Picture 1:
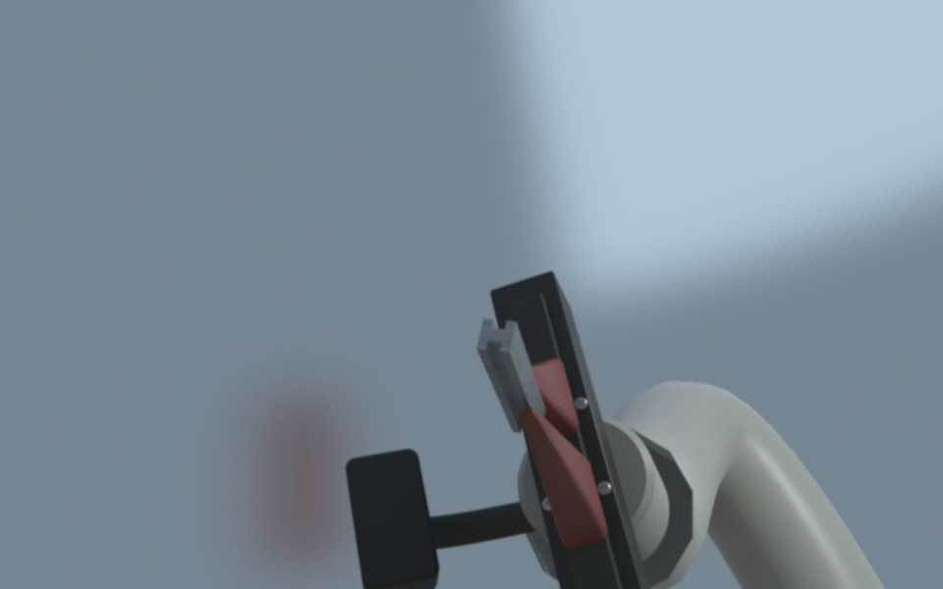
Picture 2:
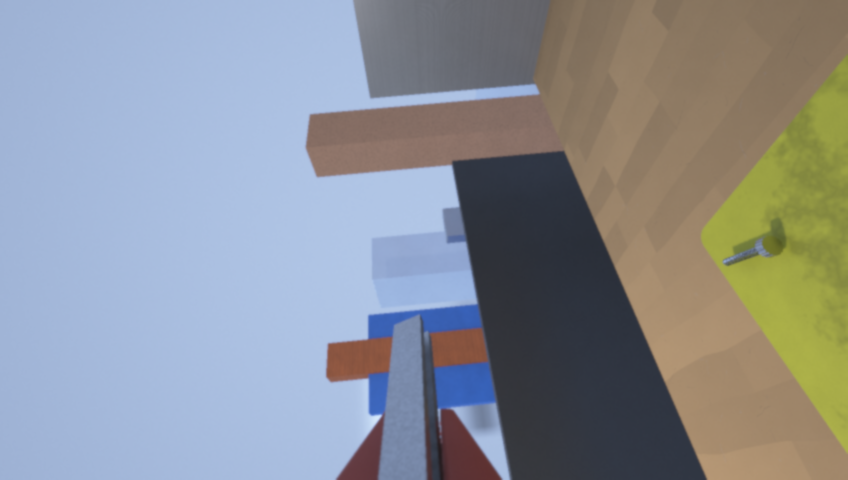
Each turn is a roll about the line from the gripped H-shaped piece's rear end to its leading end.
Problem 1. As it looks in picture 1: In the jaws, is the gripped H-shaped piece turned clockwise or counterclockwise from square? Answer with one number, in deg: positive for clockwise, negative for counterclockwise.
23
